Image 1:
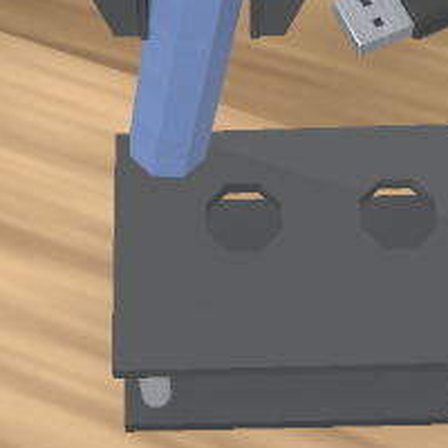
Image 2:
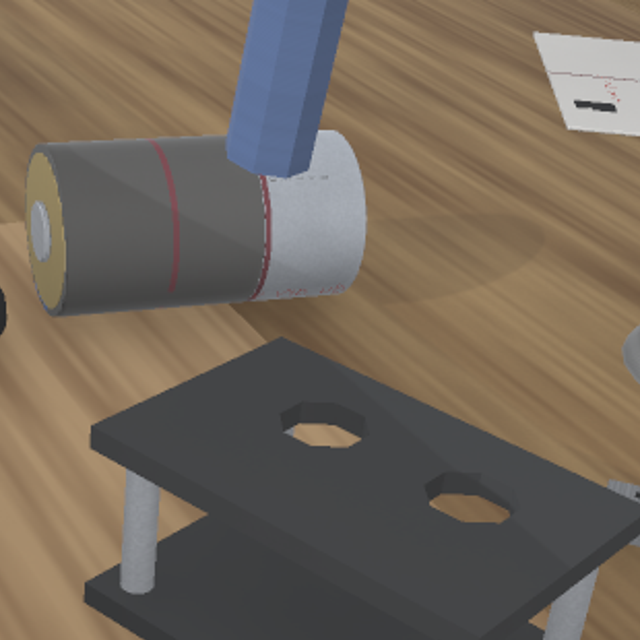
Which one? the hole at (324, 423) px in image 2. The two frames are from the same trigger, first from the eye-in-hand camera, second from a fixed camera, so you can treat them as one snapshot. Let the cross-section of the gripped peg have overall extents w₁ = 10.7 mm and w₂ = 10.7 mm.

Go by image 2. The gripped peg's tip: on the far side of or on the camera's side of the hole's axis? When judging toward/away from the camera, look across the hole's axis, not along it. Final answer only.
far side

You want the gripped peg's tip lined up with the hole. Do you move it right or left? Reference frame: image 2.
right

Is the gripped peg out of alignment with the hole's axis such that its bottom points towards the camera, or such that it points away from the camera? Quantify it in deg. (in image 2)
5.0° away

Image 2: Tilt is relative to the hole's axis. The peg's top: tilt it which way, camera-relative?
Away from the camera.

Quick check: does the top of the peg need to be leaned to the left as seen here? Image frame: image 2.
Yes.
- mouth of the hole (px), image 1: (243, 217)
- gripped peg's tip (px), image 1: (167, 142)
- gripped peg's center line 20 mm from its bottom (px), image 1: (181, 72)
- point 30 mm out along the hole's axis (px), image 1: (242, 130)
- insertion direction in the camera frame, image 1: [0.04, 0.55, 0.83]
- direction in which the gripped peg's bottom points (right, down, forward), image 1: [-0.09, 0.54, 0.83]
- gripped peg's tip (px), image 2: (267, 156)
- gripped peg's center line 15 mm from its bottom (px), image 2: (290, 46)
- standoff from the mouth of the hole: 37.6 mm
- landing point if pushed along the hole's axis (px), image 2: (241, 408)
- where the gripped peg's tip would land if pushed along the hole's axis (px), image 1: (179, 250)

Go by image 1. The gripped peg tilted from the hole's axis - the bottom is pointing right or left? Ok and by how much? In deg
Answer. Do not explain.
7.8° left

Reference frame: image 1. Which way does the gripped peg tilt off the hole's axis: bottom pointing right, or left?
left

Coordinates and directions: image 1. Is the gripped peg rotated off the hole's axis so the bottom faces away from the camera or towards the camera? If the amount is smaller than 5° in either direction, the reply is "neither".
neither
